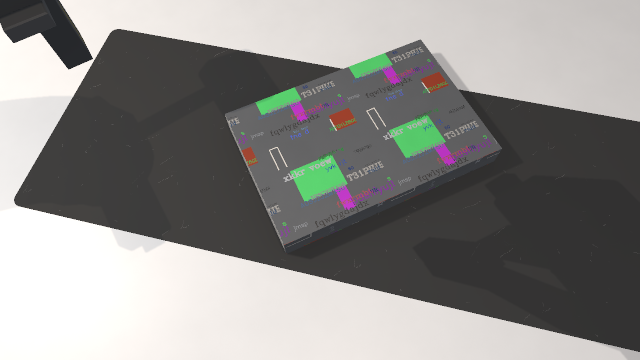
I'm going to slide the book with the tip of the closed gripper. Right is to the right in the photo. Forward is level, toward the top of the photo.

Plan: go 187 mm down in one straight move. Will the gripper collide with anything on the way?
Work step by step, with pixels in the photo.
Path of the gripper's tip: (74, 50) to (179, 203)
Height above the table: 205 mm to 18 mm
Nothing is in the way.
Answer: No
